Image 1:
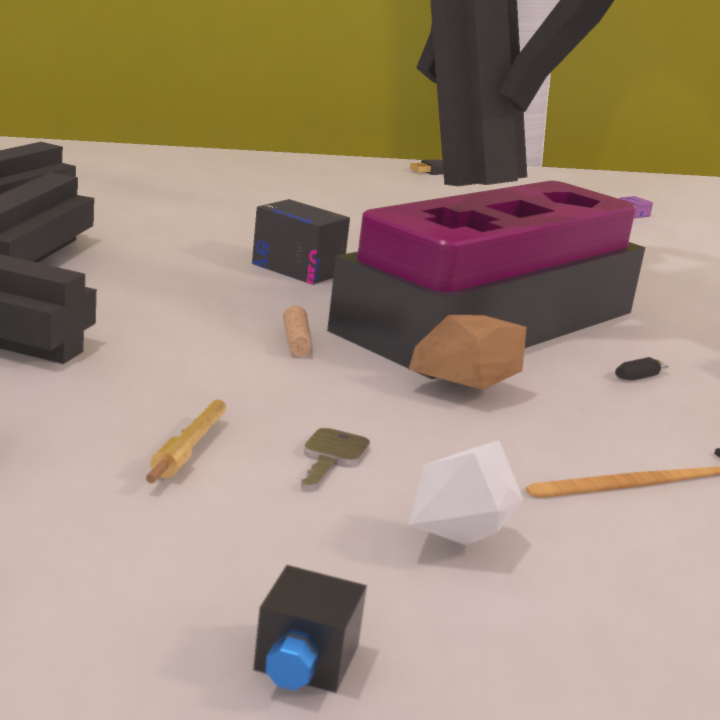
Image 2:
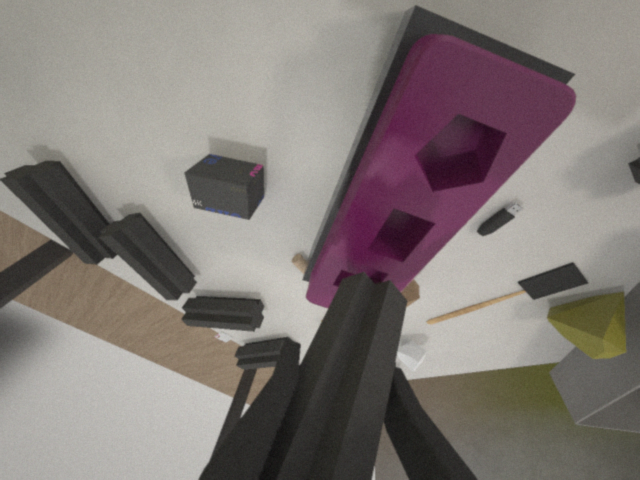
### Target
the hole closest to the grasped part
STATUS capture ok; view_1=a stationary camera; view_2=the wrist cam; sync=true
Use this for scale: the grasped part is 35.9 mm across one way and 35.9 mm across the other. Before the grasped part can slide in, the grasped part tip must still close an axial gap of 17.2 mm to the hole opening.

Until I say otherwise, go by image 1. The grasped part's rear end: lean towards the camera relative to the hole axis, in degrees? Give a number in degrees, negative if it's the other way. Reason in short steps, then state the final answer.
If it were straight, the grasped part would be seen about 78° from end-on
It's seen about 85° from end-on
Its rear end leans 85 - 78 = 7° away from the camera, so its leading end points towards the camera
Final answer: -7

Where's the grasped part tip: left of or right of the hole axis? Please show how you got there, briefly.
Leading end at x=485, y=181, hole at x=462, y=219
Gap along the axis ≈ 17.2 mm
Pushed straight in, it lands at x=480, y=216
Its miss has a component of 16.8 px right
Scale that way ≈ 2.11 px/mm
Offset = 16.8 / 2.11 = 8.0 mm
Final answer: right

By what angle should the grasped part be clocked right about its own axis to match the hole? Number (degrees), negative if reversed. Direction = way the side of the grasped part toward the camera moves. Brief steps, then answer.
Across its leading end, its midline runs from x=451, y=185 to x=519, y=176
Matched to the hole, that would run from x=462, y=186 to x=508, y=176
So it's rolled about 28° left
Final answer: 28

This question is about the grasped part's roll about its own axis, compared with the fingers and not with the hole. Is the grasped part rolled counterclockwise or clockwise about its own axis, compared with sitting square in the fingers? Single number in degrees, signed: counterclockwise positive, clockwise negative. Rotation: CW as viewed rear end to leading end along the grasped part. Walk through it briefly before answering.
Across its leading end, its midline runs from x=451, y=185 to x=519, y=176
Square in the fingers, that would run from x=462, y=186 to x=508, y=176
So it's rolled about 27° clockwise
Final answer: -27

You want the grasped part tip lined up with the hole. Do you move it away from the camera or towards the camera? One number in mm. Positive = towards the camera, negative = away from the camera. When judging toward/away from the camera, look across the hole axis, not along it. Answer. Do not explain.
10.7

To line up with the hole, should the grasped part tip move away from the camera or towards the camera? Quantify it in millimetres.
10.7 mm towards

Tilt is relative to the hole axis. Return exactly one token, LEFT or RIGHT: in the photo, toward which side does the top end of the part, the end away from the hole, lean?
LEFT

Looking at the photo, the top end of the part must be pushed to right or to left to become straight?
right
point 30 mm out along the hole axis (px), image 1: x=472, y=156
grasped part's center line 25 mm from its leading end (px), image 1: x=482, y=127
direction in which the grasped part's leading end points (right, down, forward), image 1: [0.09, 0.97, 0.24]
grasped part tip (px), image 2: x=371, y=297
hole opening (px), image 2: x=363, y=286
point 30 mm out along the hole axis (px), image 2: x=361, y=328
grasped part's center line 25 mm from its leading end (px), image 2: x=359, y=334
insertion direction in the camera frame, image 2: [0.17, -0.65, 0.74]
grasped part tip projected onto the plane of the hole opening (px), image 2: x=372, y=274

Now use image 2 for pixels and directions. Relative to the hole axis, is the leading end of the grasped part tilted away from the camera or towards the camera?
away

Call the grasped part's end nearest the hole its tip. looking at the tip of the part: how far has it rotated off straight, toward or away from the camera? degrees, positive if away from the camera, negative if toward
+4°
